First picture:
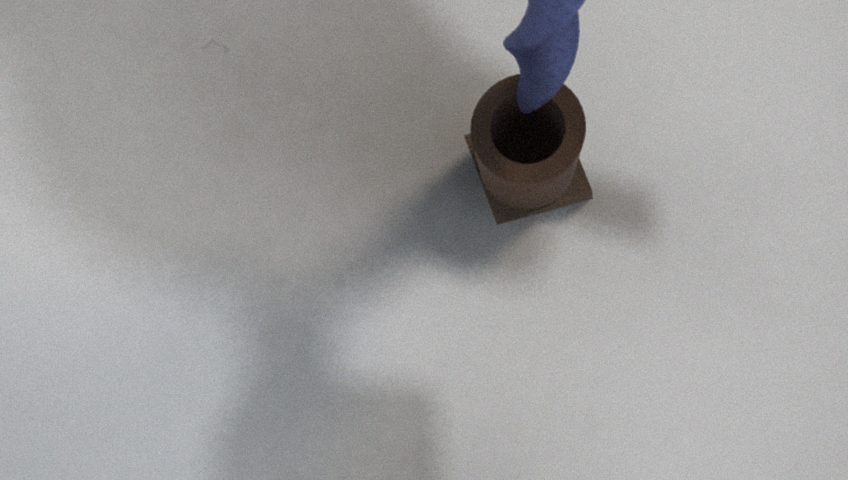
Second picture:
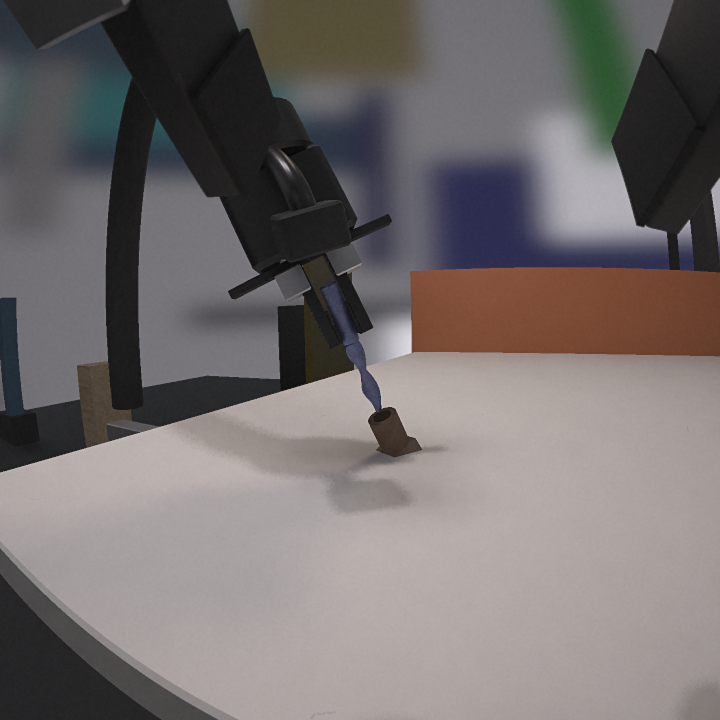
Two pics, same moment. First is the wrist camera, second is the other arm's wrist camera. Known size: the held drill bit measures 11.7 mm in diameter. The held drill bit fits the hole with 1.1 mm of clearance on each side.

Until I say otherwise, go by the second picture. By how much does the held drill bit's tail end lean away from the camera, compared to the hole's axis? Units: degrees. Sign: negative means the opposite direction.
0.2
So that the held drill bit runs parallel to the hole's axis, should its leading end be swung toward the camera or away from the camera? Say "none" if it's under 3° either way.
none
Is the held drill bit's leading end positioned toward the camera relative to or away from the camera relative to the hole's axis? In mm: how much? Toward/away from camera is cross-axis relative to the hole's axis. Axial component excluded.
7.3 mm away
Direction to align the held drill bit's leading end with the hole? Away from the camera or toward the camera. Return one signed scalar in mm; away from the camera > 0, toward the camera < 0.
-7.3
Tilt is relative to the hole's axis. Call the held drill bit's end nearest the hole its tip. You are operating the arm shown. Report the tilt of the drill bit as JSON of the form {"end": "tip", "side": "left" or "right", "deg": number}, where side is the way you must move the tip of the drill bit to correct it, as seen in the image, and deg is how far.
{"end": "tip", "side": "right", "deg": 2.6}
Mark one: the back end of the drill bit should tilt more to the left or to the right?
left
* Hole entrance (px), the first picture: (527, 127)
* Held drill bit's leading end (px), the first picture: (533, 83)
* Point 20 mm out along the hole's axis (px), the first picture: (528, 88)
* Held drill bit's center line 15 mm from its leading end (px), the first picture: (539, 48)
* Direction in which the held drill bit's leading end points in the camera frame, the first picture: [0.10, 0.13, 0.99]
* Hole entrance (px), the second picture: (382, 416)
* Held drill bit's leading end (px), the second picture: (378, 407)
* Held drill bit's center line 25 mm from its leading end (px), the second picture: (365, 377)
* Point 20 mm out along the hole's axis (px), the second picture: (370, 392)
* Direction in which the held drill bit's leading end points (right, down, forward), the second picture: [0.36, 0.87, 0.33]
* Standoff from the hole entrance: 3.3 mm
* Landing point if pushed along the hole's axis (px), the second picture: (380, 411)
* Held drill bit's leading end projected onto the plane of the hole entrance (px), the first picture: (533, 89)
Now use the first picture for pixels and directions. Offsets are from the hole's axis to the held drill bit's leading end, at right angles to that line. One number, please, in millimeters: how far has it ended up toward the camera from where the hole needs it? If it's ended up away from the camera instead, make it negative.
-7.2 mm
